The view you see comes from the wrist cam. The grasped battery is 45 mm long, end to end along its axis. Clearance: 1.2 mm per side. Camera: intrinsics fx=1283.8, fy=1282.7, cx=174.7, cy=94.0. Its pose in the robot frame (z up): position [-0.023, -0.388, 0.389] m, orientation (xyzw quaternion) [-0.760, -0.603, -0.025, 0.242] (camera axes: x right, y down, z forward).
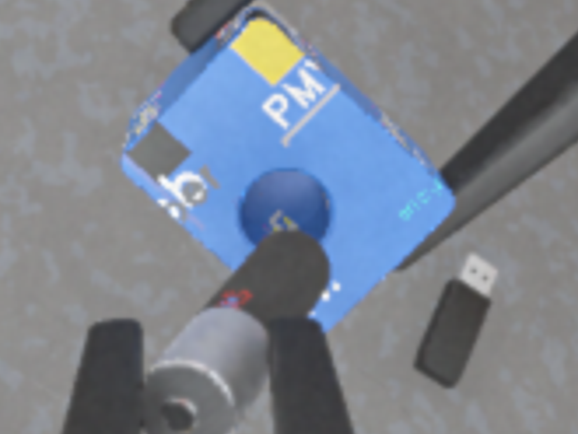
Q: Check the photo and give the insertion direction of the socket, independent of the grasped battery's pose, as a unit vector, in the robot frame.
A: [-0.44, 0.44, -0.78]
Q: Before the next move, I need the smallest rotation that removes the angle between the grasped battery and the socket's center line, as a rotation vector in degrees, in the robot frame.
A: [-15, 1, 10]
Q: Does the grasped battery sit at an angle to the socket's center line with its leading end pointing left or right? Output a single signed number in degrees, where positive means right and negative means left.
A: 18
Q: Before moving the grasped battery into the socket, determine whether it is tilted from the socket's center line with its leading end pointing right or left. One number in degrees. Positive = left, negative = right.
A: -18
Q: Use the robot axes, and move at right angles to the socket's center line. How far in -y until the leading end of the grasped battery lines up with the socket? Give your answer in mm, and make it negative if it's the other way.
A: -0.3
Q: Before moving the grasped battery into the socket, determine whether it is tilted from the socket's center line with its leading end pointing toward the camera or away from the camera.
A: away
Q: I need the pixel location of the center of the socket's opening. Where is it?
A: [285, 215]
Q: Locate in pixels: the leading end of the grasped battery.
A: [292, 267]
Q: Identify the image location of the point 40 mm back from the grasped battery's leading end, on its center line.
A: [196, 394]
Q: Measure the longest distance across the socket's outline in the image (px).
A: 91 px
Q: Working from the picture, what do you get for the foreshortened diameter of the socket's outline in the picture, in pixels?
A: 86 px
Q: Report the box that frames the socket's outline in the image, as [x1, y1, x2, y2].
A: [240, 172, 331, 258]
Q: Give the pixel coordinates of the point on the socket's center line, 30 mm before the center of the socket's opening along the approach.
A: [303, 293]
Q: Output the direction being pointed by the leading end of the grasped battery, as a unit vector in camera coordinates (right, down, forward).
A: [0.33, -0.20, 0.92]
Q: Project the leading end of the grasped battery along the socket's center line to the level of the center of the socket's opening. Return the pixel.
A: [284, 229]
